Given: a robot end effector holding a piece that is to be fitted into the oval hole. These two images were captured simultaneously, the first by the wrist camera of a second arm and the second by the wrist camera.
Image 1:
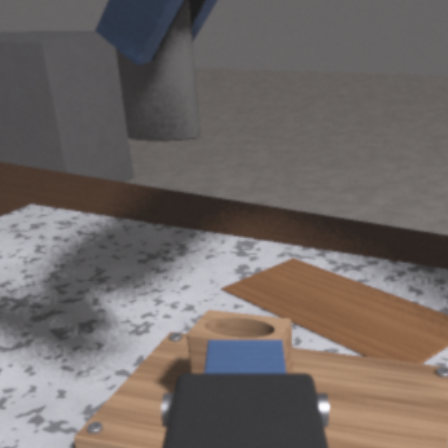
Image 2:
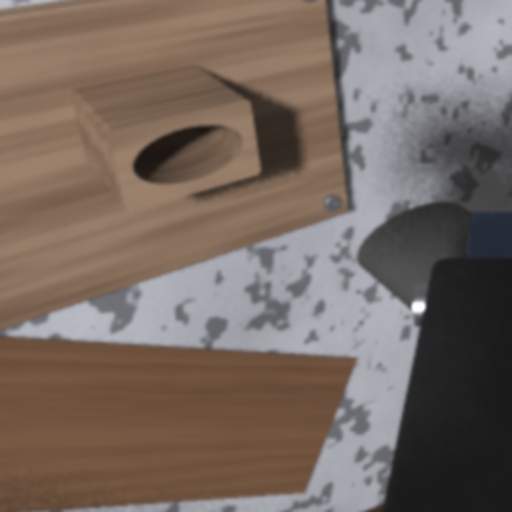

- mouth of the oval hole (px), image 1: (239, 327)
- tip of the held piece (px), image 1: (164, 137)
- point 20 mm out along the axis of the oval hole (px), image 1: (234, 273)
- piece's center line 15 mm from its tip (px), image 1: (158, 86)
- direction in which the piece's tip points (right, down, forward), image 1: [0.07, 0.91, 0.41]
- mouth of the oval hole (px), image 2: (189, 154)
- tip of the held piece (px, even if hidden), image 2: (413, 235)
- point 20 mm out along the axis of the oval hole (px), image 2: (222, 184)
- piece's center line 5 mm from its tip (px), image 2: (427, 246)
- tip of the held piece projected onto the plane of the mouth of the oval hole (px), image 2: (273, 135)
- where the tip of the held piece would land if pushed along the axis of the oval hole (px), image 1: (186, 319)
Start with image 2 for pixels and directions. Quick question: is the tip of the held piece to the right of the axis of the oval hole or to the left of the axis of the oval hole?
right
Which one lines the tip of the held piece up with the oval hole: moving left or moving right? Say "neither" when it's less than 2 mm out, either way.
left
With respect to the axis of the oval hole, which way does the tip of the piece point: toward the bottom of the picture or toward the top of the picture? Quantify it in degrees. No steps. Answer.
up, 2°
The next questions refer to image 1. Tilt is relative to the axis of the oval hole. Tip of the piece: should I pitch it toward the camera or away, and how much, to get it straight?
Away, 2°
